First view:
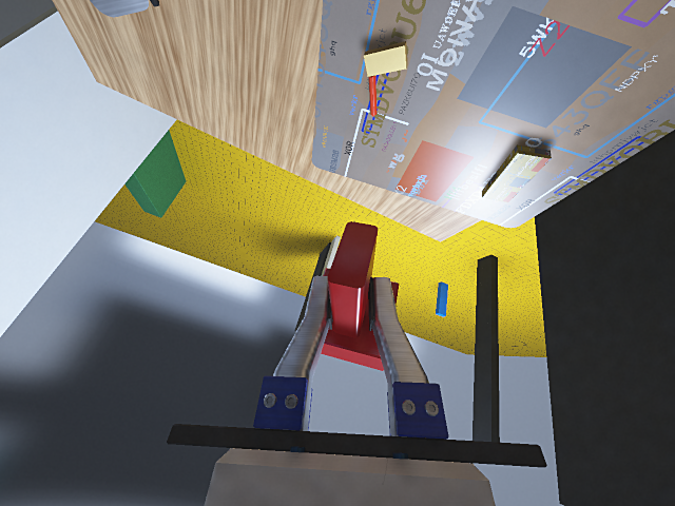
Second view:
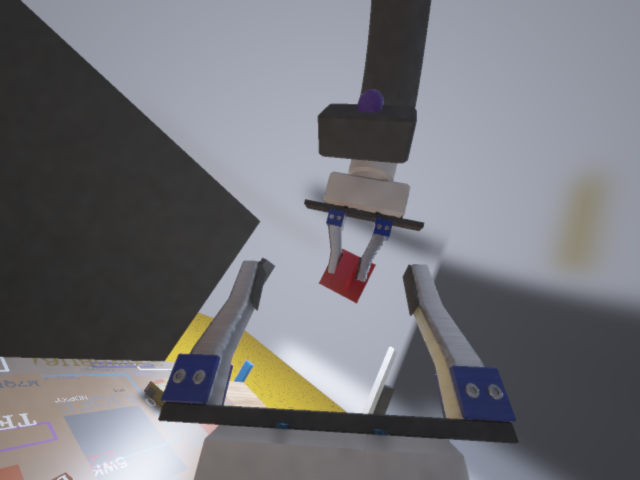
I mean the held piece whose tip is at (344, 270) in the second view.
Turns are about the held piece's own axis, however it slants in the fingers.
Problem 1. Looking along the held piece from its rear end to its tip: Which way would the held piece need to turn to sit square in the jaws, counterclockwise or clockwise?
Clockwise
